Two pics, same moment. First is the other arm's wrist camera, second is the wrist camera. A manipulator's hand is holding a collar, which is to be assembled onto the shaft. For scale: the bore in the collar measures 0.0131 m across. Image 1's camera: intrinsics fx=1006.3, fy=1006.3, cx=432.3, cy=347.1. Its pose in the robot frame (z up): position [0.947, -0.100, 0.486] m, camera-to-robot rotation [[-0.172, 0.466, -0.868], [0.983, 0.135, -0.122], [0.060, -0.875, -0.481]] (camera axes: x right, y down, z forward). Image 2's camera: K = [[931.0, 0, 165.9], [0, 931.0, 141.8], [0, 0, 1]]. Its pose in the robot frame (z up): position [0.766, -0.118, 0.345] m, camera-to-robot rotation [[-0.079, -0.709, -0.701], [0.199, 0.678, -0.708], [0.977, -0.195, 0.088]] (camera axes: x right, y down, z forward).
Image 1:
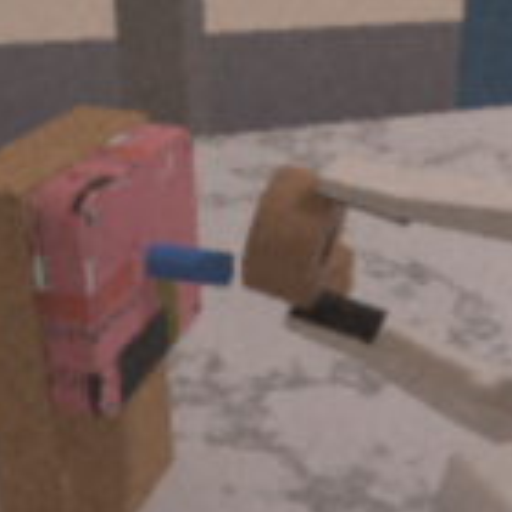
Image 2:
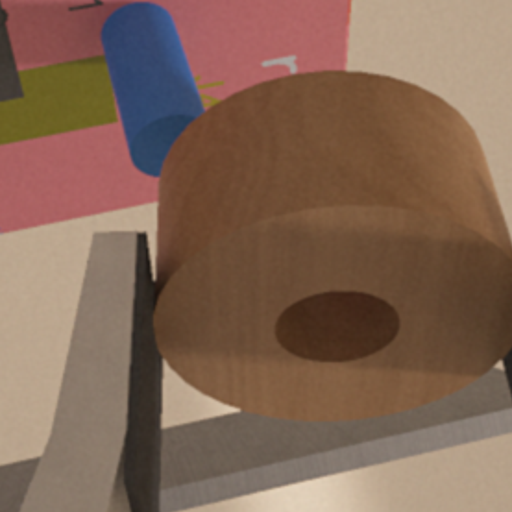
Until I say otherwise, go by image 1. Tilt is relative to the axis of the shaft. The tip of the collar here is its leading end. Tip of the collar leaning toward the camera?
Yes
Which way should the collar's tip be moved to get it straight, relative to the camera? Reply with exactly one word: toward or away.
away
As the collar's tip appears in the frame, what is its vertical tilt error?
Tip tilted up
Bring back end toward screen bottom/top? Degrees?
Toward screen top, 12°
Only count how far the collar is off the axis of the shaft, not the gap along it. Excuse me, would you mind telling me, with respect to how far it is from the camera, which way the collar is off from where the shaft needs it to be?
Too near the camera
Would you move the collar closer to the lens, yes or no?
No
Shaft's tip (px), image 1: x=228, y=270
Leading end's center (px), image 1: x=265, y=226
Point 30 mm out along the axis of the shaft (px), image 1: x=324, y=282
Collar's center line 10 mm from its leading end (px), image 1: x=297, y=237
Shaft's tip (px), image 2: x=172, y=147
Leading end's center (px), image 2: x=319, y=192
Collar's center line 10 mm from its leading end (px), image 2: x=327, y=258
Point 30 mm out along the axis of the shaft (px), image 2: x=230, y=342
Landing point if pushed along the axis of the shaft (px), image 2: x=290, y=126
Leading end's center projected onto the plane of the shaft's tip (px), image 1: x=227, y=221
